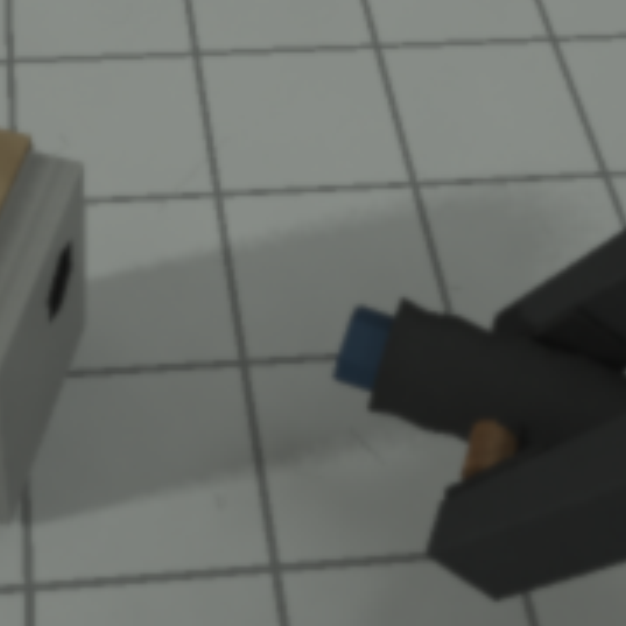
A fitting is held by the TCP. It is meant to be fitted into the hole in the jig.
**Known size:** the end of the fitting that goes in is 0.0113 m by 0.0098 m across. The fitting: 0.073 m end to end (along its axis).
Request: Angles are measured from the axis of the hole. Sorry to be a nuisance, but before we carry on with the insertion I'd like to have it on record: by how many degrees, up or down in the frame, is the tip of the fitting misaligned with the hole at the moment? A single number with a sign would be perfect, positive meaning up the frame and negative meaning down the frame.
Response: +5°
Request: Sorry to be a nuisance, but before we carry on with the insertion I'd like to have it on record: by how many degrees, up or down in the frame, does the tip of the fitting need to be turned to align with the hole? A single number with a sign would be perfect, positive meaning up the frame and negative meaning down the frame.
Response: -5°
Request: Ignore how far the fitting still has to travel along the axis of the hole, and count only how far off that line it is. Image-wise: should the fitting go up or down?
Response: Down
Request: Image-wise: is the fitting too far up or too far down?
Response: Too far up
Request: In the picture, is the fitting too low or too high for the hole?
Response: It's too high in the picture.
